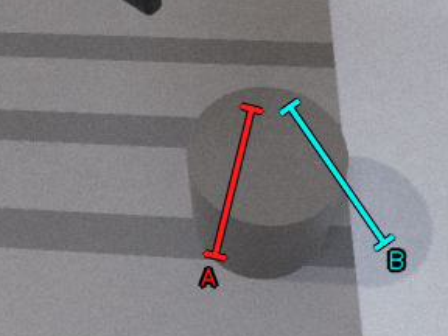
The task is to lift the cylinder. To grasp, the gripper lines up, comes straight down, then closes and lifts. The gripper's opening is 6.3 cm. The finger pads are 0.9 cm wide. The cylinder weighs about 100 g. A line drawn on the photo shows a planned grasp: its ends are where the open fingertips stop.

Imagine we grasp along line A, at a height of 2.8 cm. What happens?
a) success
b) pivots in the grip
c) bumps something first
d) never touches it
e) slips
a
